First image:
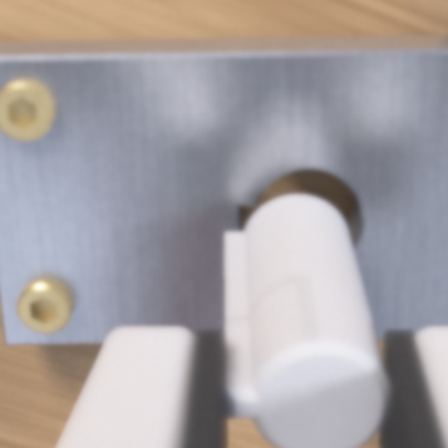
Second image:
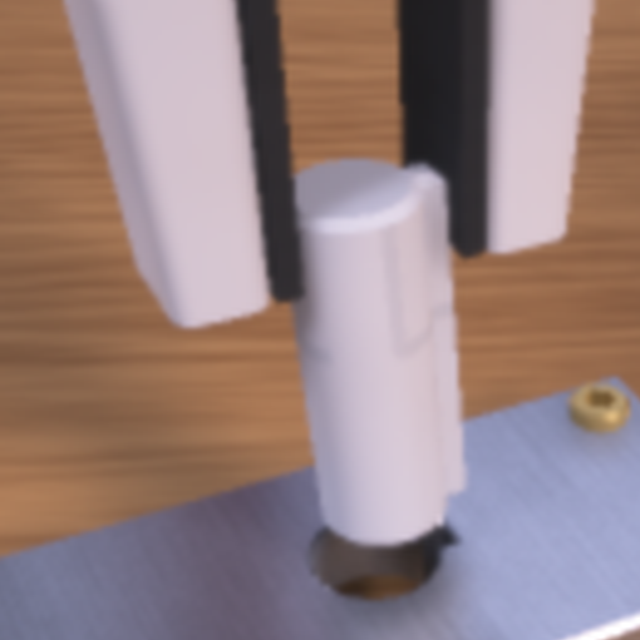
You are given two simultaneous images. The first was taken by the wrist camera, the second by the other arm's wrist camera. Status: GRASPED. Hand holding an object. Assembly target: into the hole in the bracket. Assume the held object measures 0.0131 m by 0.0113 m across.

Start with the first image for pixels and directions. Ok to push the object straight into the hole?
No. Swing the object's tail end 3.0° nearer to the camera, pivoting on its tip. Move the object 1.6 mm to the right and 0.6 mm nearer to the camera. Then guide it straight in.
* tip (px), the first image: [295, 240]
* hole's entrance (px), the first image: [308, 220]
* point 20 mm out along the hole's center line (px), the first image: [317, 302]
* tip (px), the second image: [385, 511]
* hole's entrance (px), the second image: [375, 553]
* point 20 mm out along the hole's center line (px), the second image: [364, 365]
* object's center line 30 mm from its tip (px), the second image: [348, 191]
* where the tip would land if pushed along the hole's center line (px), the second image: [387, 544]
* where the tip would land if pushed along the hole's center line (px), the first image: [294, 227]
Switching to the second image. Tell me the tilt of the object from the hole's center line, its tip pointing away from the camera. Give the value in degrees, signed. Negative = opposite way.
-1.8
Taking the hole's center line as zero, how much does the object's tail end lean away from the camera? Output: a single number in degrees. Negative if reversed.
+1.8
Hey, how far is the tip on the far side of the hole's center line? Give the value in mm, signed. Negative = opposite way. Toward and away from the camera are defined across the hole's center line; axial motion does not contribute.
+1.3
